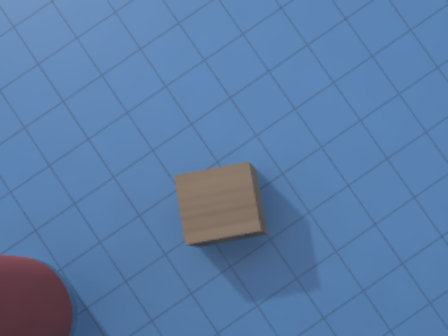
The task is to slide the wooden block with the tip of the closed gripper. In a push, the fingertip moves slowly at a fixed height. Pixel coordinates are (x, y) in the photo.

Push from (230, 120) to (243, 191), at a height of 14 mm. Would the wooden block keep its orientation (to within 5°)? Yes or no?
No

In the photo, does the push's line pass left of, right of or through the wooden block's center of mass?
Right of it

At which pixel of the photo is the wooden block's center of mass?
(222, 205)

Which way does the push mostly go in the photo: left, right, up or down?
down
